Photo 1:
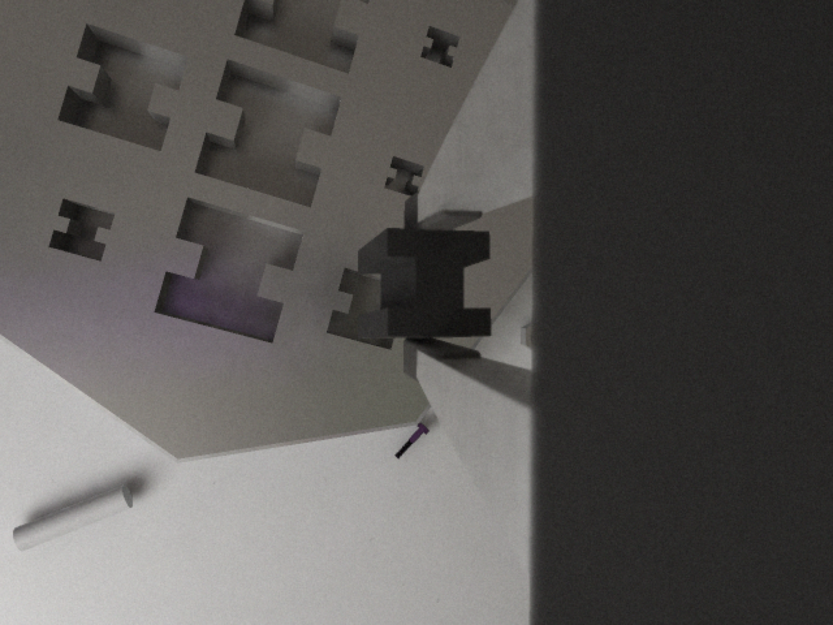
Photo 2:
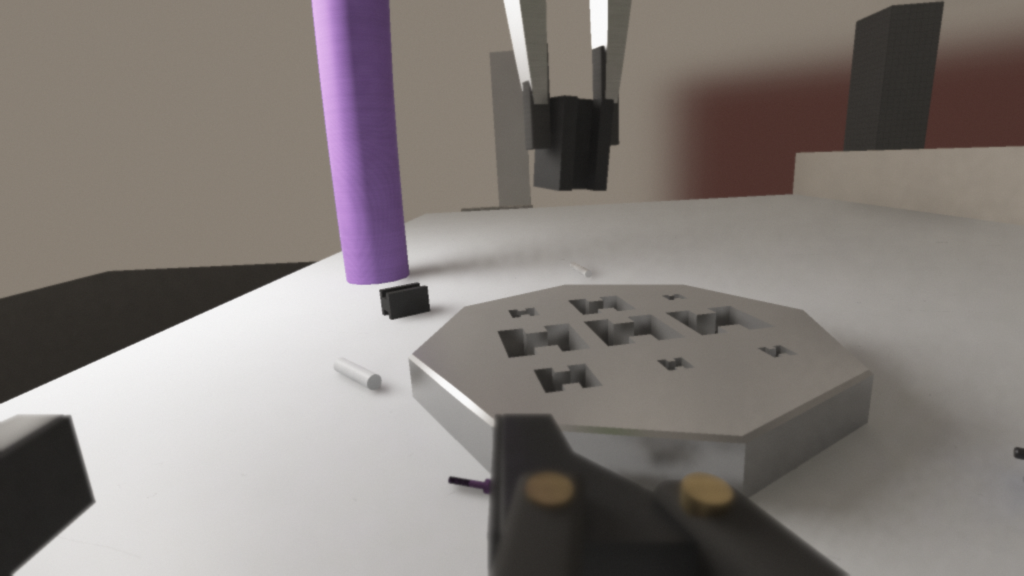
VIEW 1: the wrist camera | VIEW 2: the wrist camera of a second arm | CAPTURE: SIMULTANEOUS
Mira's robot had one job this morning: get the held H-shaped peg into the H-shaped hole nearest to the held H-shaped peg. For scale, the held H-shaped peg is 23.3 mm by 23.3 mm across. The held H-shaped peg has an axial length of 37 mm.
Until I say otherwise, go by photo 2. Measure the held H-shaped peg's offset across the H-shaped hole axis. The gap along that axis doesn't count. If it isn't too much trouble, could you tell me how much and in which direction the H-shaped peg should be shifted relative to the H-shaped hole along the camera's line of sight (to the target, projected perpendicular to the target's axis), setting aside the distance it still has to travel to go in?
4.5 mm toward the camera
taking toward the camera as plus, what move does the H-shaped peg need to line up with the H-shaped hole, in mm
+4.5 mm
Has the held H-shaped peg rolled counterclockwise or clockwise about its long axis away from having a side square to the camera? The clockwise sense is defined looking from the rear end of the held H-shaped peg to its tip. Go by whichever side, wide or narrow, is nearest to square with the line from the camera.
counterclockwise
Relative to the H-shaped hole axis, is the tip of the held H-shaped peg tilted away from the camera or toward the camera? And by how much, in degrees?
1° away
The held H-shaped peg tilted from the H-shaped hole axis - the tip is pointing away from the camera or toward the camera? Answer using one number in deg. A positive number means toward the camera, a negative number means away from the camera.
-1
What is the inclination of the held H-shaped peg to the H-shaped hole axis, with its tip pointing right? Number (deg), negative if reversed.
-5
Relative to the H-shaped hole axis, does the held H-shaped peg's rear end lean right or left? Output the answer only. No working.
right
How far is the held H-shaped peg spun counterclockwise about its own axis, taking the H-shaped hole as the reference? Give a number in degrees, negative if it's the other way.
15
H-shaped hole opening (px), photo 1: [367, 309]
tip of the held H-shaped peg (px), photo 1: [400, 294]
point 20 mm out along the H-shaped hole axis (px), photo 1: [374, 310]
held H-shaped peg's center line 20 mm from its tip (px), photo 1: [420, 288]
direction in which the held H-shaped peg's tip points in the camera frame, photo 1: [-0.25, 0.06, 0.97]
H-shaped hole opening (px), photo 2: [566, 377]
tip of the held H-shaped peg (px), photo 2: [568, 188]
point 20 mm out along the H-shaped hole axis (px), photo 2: [565, 337]
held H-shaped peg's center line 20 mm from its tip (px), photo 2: [571, 140]
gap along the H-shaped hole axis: 87.2 mm
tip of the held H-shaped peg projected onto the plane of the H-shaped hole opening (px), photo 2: [574, 373]
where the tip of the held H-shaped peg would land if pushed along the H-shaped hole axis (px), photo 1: [363, 295]
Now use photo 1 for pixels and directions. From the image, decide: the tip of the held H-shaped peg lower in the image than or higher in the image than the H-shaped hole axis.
higher
